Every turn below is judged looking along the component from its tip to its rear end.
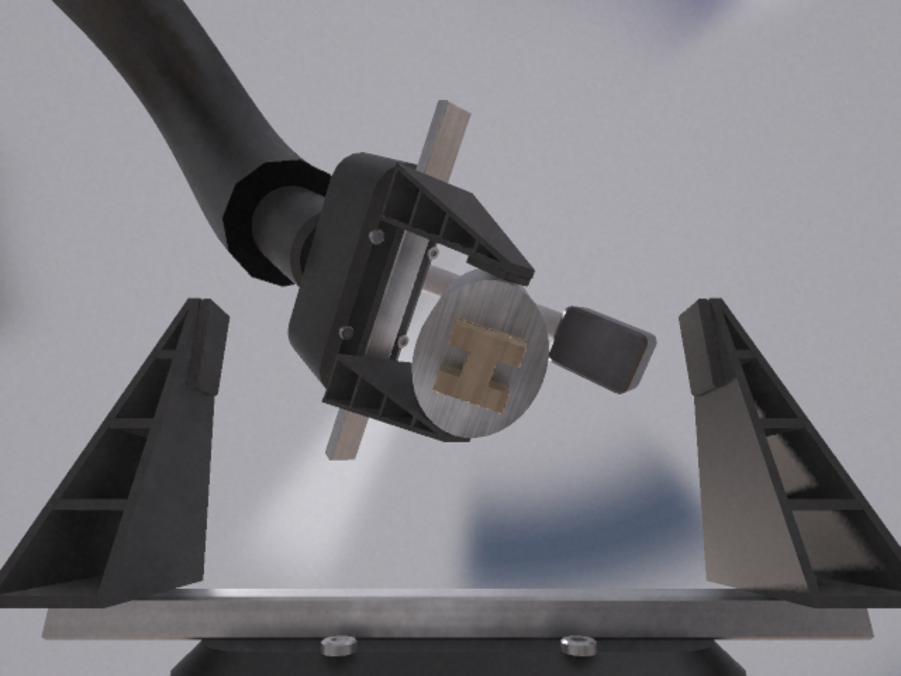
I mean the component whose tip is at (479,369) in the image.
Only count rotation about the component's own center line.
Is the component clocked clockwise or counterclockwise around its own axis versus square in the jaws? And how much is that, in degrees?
Counterclockwise, 1 deg
